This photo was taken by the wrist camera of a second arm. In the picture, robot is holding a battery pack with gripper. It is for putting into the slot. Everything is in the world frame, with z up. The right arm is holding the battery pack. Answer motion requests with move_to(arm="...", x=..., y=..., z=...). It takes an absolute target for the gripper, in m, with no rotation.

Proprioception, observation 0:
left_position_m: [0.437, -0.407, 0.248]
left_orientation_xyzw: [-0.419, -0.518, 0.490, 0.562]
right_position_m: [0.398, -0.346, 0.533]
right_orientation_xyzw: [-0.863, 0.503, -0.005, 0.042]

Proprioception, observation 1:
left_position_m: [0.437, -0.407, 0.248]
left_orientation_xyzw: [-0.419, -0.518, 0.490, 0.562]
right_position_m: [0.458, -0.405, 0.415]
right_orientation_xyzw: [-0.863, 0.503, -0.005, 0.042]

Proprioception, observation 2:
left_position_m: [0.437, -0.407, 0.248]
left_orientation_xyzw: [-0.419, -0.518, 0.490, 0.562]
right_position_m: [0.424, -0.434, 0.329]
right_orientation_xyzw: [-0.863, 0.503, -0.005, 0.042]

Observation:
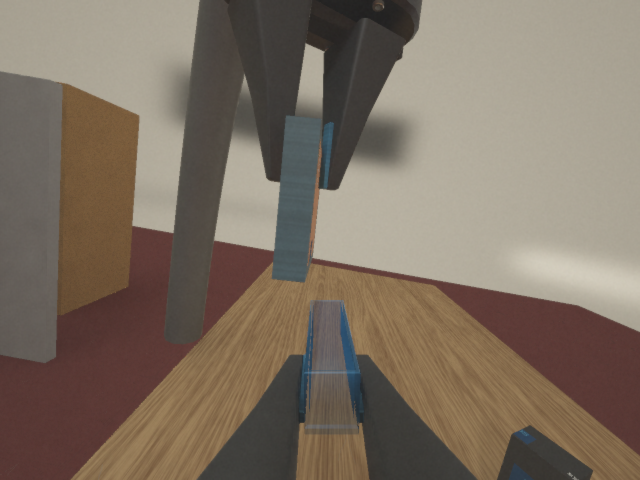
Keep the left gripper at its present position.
move_to(arm="left", x=0.437, y=-0.407, z=0.248)
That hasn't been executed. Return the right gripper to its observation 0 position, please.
move_to(arm="right", x=0.398, y=-0.346, z=0.533)
